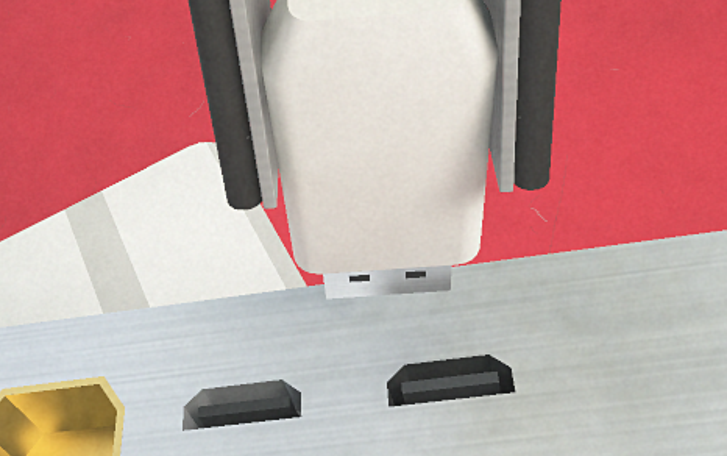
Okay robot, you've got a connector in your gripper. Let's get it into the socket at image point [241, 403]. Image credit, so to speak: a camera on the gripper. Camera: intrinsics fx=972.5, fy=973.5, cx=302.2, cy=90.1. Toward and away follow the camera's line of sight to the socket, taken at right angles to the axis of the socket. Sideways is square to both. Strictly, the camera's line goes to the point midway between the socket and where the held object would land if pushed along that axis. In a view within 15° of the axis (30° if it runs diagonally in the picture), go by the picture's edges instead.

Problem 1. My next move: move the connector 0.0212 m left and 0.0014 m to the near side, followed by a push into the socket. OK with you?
No. Swing the connector's top 7° left and 3° to the far side, pivoting on its lower end. Then make that move, and guide it straight in.
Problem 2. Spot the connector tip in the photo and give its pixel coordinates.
[386, 278]
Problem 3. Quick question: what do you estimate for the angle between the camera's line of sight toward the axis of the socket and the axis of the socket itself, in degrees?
29°
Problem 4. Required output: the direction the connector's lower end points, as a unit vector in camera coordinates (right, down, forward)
[0.08, 0.66, 0.75]
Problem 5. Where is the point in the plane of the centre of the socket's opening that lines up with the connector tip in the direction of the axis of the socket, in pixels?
[398, 320]
